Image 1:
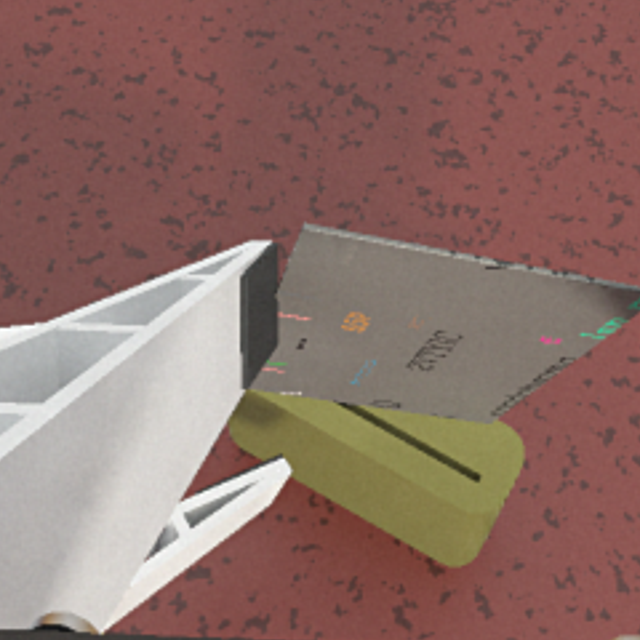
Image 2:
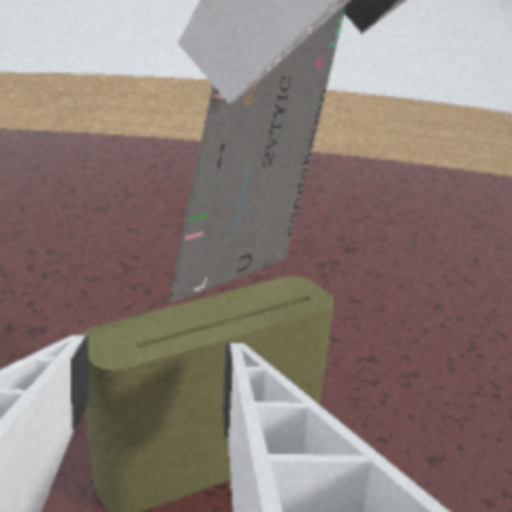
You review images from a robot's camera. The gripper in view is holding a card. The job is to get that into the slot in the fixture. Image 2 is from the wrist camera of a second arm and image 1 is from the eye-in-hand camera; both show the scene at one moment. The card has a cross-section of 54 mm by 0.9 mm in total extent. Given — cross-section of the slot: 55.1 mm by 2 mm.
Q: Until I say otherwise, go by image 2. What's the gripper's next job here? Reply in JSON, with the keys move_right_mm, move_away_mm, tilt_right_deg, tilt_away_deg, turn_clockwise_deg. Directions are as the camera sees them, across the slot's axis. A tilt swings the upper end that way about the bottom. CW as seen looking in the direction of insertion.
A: {"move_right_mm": -1.1, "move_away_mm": 2.0, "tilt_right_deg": -10, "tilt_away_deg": -7, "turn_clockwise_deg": 25}
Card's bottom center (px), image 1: [367, 404]
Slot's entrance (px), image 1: [372, 418]
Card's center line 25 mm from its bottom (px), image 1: [394, 373]
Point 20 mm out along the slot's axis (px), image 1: [374, 386]
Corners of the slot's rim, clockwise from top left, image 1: [270, 356], [480, 474], [476, 482], [265, 363]
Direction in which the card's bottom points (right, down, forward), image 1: [-0.33, 0.41, 0.85]
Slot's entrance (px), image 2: [228, 320]
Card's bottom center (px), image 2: [233, 278]
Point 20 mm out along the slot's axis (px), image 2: [230, 256]
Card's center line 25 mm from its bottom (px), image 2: [254, 188]
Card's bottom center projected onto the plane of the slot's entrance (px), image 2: [232, 324]
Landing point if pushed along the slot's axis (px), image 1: [366, 426]

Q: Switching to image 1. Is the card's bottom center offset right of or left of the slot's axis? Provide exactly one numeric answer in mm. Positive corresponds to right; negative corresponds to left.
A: -1
